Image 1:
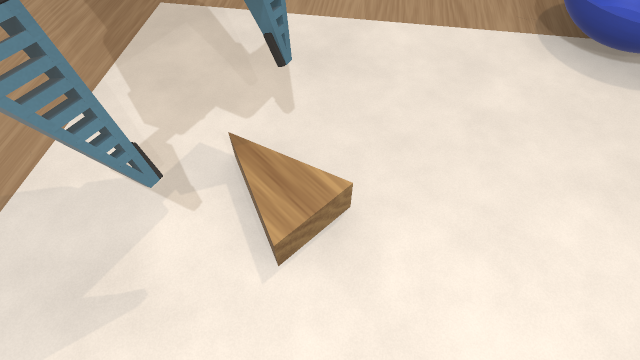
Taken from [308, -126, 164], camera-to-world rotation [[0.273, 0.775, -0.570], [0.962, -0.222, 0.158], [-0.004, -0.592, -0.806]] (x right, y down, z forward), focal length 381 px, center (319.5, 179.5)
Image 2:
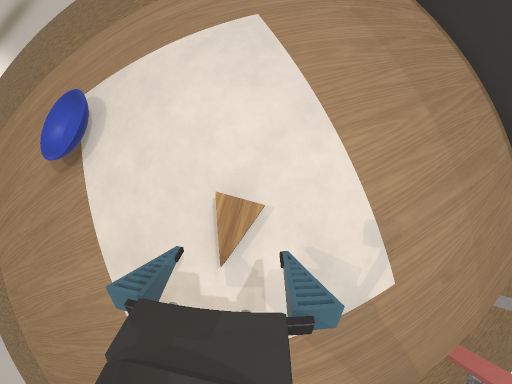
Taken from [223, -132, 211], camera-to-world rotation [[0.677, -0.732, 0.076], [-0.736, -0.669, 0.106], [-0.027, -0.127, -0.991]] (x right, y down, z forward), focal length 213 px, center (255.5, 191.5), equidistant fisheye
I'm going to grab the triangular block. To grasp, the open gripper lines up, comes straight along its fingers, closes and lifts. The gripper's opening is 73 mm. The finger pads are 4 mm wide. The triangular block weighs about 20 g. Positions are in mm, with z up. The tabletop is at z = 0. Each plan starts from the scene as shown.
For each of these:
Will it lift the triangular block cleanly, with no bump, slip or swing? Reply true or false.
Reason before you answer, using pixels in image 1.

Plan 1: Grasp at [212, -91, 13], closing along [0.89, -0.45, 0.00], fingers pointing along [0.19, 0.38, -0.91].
Open fingertips: [322, 265] and [348, 138]
Their height above the table: 13 mm
Way in: clear.
The fingers overlap it by 9 mm from their tips.
They meet a corner or a slope.
That's too steep for friction to hold.
Answer: false

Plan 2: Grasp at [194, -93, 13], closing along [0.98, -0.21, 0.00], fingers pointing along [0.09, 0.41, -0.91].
Open fingertips: [319, 116] and [329, 231]
Their height above the table: 13 mm
Way in: clear.
The fingers overlap it by 9 mm from their tips.
They meet a corner or a slope.
That's too steep for friction to hold.
Answer: false

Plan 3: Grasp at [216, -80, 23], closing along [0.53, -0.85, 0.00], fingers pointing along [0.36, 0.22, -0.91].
Open fingertips: [307, 238] and [408, 140]
Their height above the table: 23 mm
Way in: clear.
Between the pads: nothing. They close 3 mm to the side of it.
Answer: false
